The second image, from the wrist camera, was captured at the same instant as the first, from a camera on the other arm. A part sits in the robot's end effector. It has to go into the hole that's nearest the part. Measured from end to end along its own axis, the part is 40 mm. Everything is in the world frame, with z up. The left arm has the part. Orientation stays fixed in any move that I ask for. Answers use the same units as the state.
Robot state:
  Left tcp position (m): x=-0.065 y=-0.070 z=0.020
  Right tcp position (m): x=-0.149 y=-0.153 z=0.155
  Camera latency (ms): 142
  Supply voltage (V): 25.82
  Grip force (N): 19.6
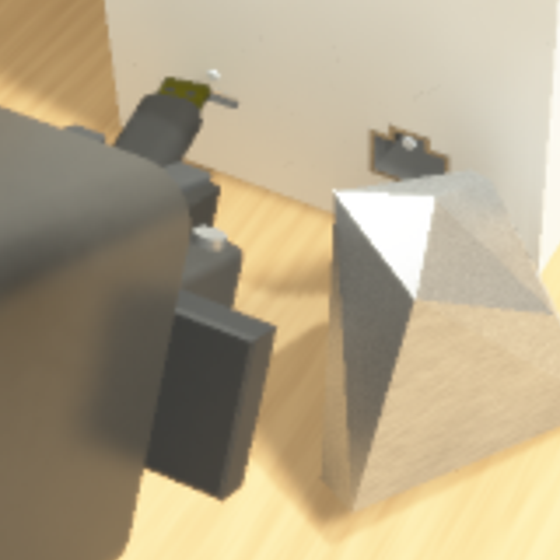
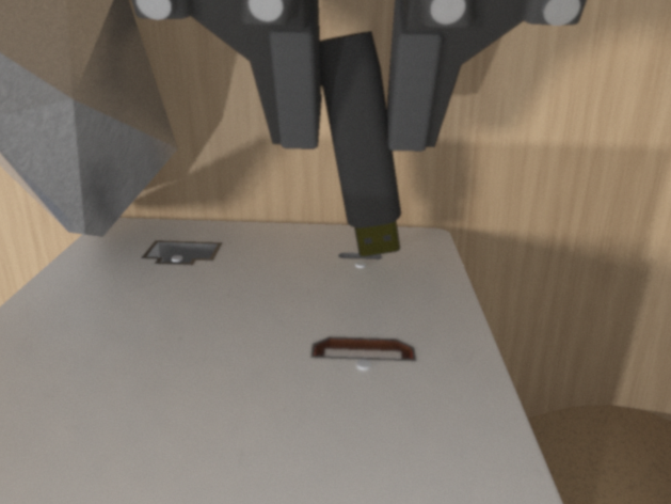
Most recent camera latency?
142 ms
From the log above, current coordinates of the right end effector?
x=-0.149 y=-0.153 z=0.155
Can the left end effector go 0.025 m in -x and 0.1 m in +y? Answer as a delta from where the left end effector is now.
x=-0.025 y=0.100 z=0.000
